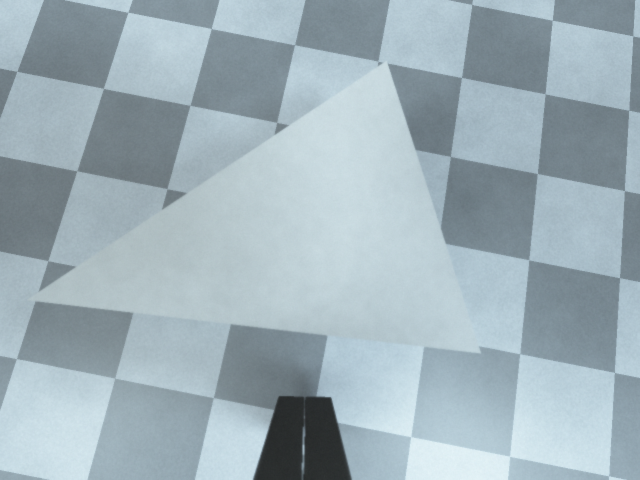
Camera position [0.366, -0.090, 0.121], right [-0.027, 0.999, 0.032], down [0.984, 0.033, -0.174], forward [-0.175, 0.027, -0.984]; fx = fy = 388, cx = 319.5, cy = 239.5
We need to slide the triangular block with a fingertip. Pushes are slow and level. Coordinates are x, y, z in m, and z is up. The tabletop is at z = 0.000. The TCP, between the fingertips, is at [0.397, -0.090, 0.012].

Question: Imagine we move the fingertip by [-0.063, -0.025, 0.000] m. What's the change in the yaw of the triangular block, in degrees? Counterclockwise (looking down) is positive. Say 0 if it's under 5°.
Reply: -41

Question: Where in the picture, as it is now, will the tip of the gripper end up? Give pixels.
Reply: [226, 191]

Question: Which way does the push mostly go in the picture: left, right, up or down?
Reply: up

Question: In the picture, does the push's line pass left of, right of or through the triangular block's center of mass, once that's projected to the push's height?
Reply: Left of it

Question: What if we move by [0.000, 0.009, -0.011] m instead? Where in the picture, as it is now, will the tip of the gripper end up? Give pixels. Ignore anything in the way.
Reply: [336, 416]
